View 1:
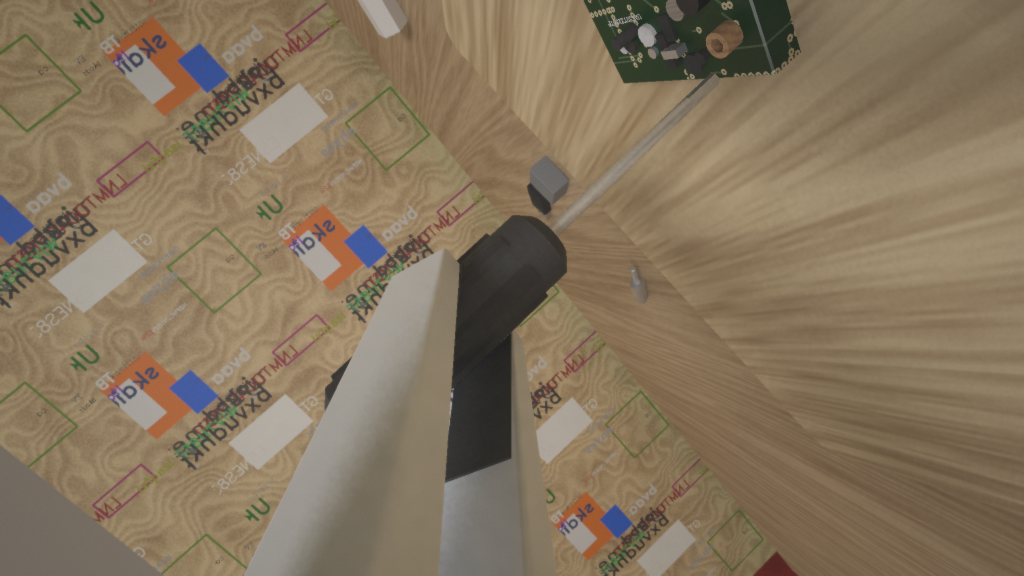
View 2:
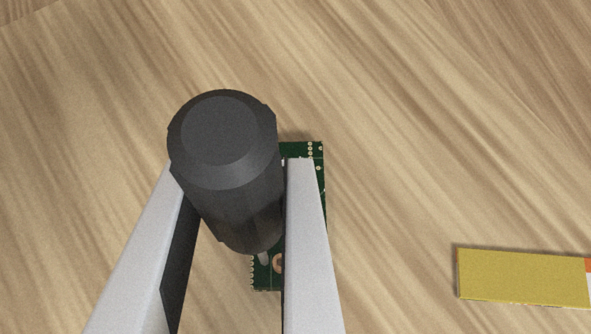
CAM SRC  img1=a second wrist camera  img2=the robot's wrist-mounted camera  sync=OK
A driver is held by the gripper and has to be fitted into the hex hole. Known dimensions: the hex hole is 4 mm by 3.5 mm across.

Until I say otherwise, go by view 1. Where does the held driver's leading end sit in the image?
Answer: (714, 78)

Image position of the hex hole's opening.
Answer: (716, 45)

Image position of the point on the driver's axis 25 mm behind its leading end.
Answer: (647, 142)

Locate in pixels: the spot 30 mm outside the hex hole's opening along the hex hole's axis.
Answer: (629, 122)

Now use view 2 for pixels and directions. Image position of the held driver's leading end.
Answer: (264, 261)

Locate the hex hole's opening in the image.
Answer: (281, 261)

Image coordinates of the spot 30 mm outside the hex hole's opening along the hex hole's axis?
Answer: (278, 241)

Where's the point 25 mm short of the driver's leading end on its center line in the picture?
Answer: (260, 248)

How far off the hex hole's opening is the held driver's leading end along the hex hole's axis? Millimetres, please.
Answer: 4.4 mm

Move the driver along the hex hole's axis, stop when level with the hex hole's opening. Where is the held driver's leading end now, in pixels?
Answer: (265, 264)

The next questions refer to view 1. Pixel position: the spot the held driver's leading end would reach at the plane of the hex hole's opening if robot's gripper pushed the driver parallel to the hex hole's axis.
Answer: (727, 67)

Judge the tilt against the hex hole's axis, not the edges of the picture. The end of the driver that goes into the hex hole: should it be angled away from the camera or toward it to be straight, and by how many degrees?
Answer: Toward the camera, 3°

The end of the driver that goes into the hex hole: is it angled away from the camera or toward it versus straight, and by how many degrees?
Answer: Away from the camera, 3°

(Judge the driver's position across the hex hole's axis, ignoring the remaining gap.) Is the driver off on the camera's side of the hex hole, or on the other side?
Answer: the other side

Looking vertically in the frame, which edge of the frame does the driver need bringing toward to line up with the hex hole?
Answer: The top edge
